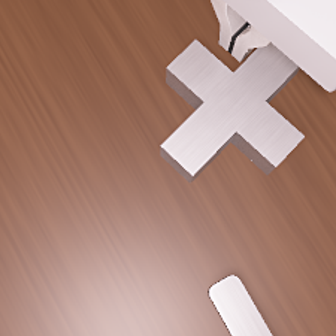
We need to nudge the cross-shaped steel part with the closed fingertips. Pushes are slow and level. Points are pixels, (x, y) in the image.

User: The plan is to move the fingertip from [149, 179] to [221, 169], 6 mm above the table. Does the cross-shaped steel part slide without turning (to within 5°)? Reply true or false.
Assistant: false
